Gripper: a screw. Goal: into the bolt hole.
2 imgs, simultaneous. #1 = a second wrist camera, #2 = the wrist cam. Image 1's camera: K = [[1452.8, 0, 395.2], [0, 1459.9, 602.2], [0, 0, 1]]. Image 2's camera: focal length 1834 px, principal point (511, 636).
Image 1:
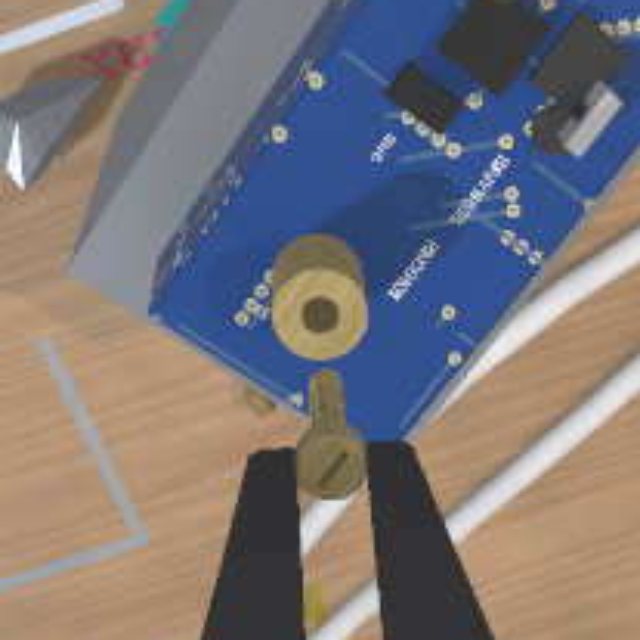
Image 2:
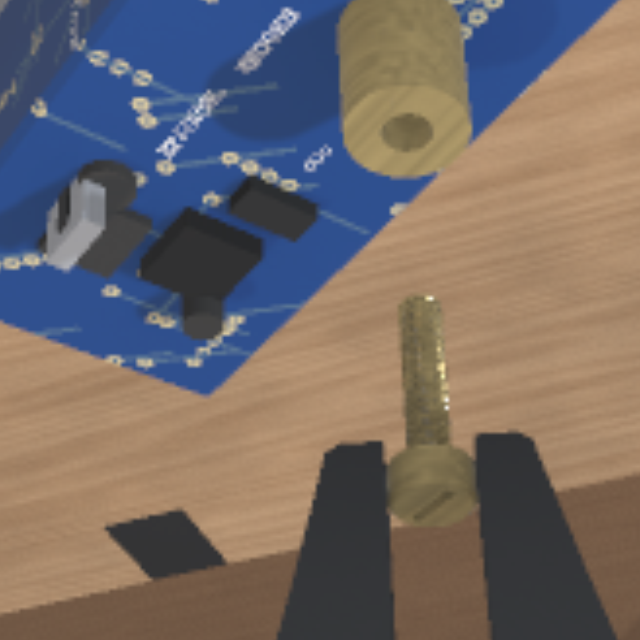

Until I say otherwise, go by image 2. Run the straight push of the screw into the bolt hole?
Yes. It's lined up and straight, so push it straight in.
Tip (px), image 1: (325, 383)
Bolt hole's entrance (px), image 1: (320, 315)
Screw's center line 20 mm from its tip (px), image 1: (331, 465)
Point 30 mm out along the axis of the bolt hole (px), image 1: (327, 418)
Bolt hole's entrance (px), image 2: (407, 132)
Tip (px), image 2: (419, 306)
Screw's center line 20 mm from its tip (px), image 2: (432, 494)
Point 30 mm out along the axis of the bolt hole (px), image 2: (425, 390)
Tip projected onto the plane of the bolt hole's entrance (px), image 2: (407, 133)
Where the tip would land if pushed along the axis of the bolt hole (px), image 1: (320, 315)
